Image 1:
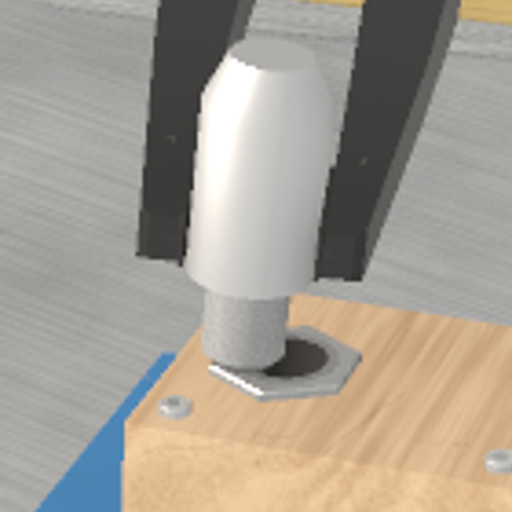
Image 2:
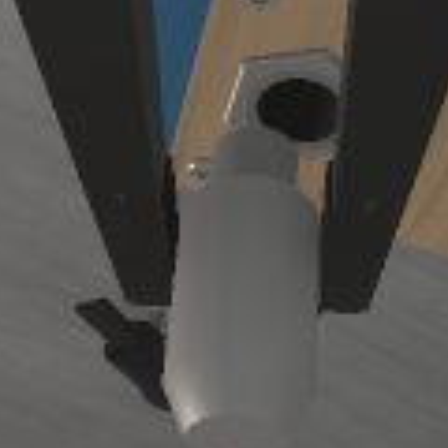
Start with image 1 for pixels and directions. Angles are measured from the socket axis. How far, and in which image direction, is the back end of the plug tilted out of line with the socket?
4° to the right
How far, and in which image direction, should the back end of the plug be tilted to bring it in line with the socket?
4° to the left
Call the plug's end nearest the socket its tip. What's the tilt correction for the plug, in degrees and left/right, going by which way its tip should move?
4° right
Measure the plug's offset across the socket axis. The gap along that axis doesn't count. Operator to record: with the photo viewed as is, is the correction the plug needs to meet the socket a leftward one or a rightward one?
Rightward
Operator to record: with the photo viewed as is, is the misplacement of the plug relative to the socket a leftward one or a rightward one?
Leftward
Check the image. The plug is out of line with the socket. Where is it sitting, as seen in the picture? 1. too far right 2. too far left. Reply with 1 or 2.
2
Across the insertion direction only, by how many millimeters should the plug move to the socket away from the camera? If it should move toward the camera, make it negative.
+5 mm
